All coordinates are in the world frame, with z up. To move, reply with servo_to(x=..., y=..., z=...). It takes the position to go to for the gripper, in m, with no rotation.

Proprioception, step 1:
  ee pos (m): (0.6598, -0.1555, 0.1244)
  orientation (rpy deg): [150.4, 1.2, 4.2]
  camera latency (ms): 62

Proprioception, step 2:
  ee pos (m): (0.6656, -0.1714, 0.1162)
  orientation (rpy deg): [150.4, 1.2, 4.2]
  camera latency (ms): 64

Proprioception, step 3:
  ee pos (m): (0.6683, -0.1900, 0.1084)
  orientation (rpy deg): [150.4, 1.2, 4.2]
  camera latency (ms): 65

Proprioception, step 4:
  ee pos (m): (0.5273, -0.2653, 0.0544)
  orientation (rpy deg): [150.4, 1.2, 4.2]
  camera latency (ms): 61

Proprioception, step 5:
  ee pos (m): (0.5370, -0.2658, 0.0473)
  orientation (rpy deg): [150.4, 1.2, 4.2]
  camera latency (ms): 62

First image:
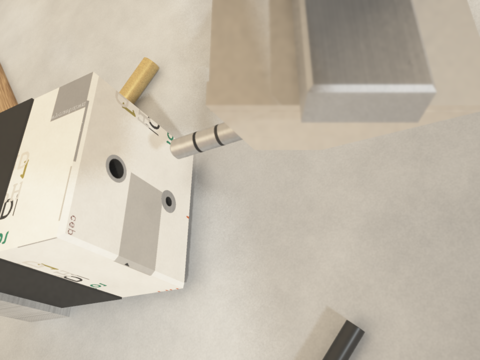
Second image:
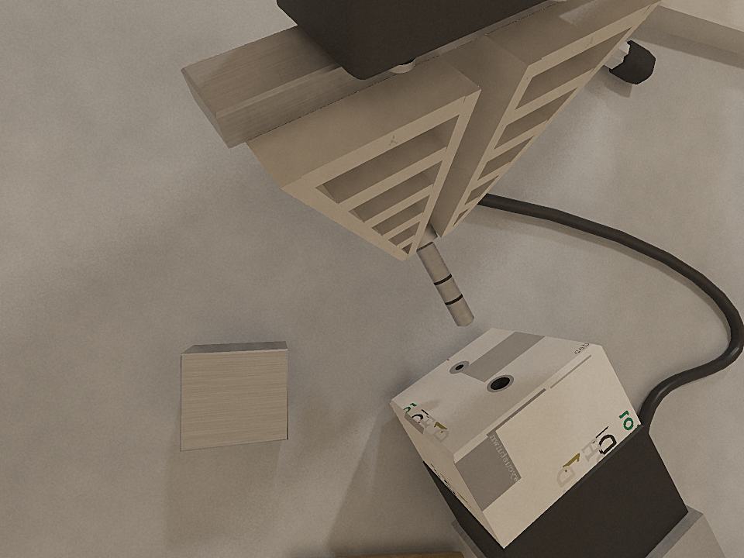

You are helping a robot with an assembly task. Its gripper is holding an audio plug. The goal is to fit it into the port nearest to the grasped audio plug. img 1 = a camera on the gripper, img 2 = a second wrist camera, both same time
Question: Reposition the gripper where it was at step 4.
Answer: servo_to(x=0.5273, y=-0.2653, z=0.0544)

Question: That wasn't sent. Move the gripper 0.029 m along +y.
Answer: servo_to(x=0.5370, y=-0.2368, z=0.0473)
